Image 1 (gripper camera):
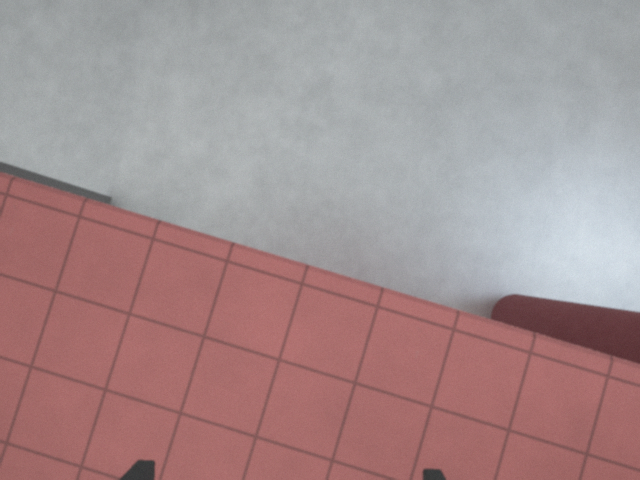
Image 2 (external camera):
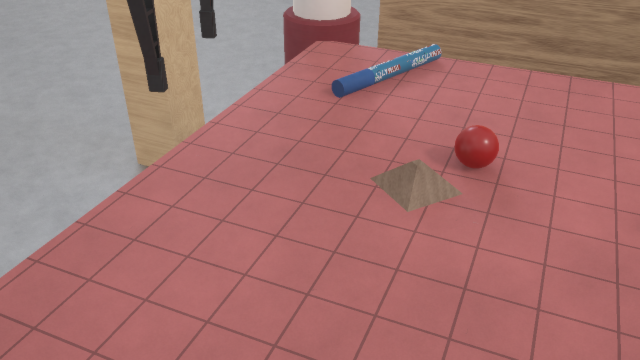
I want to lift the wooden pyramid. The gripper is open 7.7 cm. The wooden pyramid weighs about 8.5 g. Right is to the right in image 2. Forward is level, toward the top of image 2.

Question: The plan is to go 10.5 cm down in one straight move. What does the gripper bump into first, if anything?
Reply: The table
